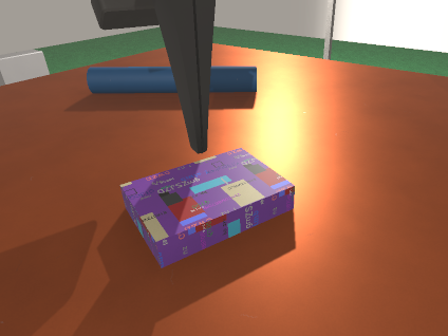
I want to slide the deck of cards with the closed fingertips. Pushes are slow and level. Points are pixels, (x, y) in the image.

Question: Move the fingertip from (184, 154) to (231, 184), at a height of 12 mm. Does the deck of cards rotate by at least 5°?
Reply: Yes
